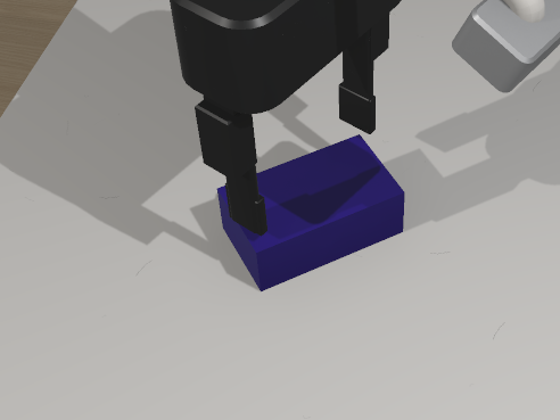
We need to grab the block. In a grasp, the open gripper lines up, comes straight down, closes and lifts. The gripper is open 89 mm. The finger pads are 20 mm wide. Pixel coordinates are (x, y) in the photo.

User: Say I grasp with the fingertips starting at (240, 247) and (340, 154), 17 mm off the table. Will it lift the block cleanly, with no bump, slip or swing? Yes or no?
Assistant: No
